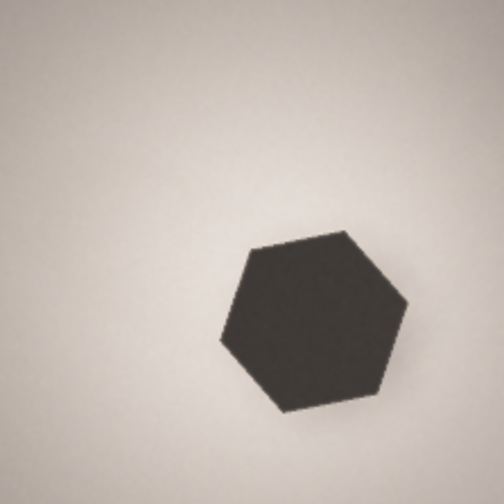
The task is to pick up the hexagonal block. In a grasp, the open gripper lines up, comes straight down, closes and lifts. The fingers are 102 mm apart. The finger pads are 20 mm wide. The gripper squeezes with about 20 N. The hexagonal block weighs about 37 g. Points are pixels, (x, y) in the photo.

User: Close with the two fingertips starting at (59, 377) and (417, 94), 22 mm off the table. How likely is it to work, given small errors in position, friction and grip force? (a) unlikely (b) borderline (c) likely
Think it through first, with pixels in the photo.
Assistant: Way in: clear.
The fingers overlap it by 20 mm from their tips.
They only catch its edge, so the first finger pushes it aside.
Answer: a
